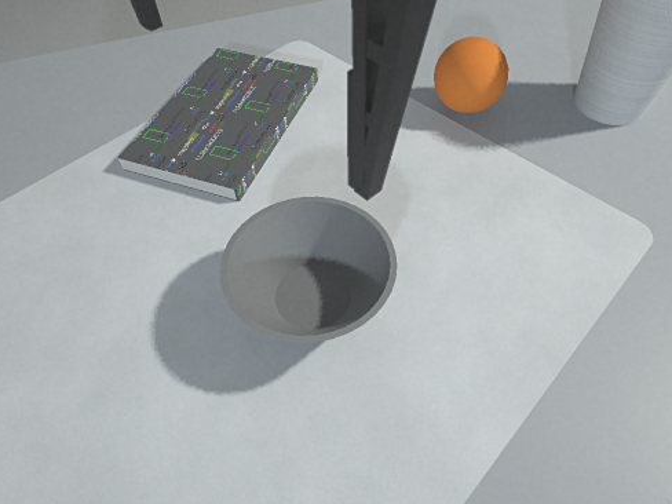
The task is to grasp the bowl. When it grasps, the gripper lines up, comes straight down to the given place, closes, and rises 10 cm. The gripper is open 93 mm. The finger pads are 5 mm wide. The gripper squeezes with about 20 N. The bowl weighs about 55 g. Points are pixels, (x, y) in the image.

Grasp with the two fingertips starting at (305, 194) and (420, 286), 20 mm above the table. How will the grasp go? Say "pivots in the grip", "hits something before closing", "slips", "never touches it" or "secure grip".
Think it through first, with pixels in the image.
Way in: clear.
The fingers overlap it by 17 mm from their tips.
They meet a corner or a slope.
That's too steep for friction to hold.
Answer: slips
